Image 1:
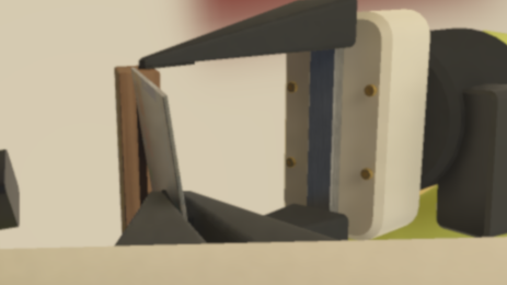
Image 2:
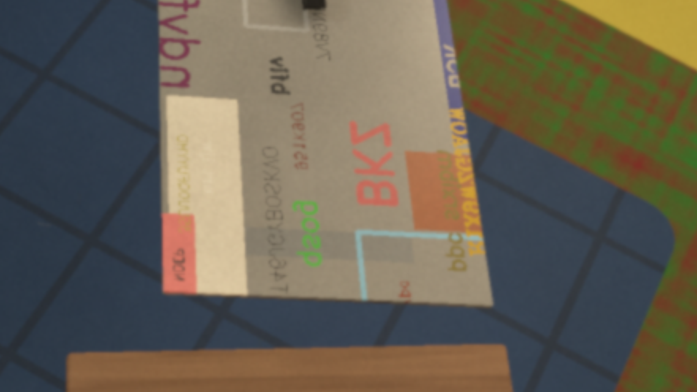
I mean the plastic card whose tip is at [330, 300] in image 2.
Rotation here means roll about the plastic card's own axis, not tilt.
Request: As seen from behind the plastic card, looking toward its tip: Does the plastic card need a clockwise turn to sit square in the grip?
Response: Yes
